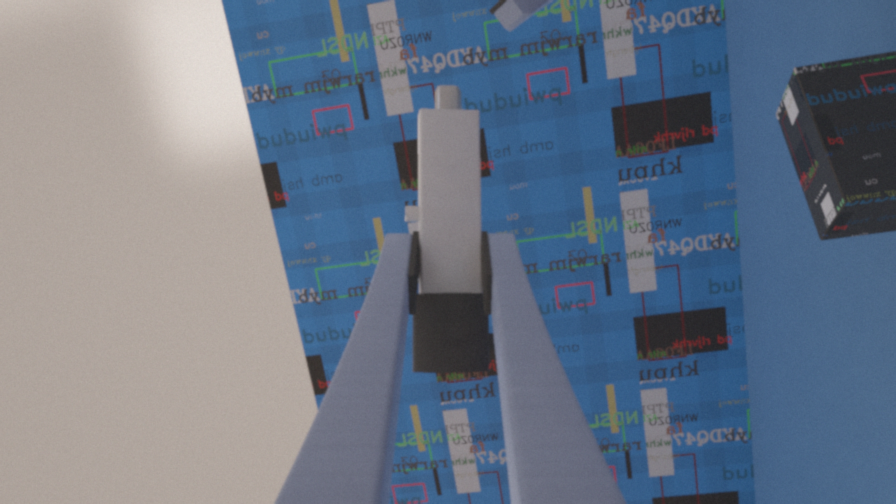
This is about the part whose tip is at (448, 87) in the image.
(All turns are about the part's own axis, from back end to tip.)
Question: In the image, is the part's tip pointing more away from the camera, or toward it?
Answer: away

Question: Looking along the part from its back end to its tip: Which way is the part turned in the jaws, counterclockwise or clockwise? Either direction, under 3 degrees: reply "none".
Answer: clockwise

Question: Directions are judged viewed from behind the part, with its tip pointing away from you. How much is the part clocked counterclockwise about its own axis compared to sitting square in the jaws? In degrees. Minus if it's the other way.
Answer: -7
